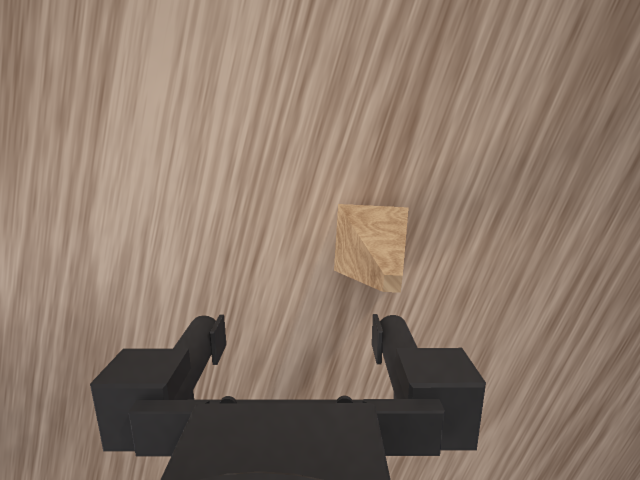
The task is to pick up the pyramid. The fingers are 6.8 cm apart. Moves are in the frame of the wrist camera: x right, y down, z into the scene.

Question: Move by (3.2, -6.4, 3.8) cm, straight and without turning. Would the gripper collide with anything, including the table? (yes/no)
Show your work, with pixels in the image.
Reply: Path of the gripper's tip: (298, 329) to (358, 200)
Height above the table: 9.5 cm to 4.1 cm
After 2.1 cm, a finger hits the pyramid at (390, 276).
Answer: yes

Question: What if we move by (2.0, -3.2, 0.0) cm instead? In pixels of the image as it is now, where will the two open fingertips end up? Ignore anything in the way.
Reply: (269, 261) and (415, 261)

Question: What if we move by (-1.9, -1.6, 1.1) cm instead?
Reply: (193, 291) and (330, 291)
